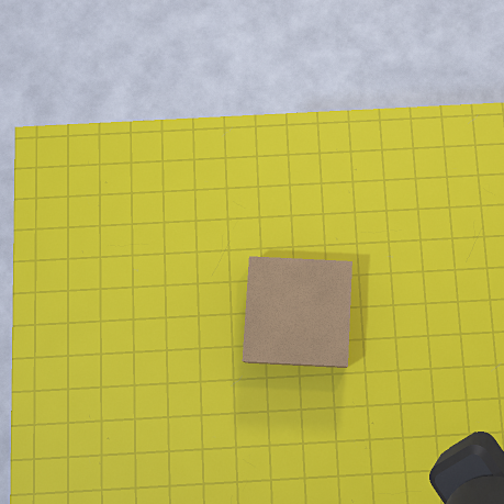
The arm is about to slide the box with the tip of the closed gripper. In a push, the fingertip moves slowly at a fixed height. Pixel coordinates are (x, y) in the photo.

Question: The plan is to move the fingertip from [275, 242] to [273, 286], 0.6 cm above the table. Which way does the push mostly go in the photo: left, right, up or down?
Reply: down

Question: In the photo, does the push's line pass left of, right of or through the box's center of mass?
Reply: Left of it

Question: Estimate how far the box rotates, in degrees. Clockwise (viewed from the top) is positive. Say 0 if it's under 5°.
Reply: -23
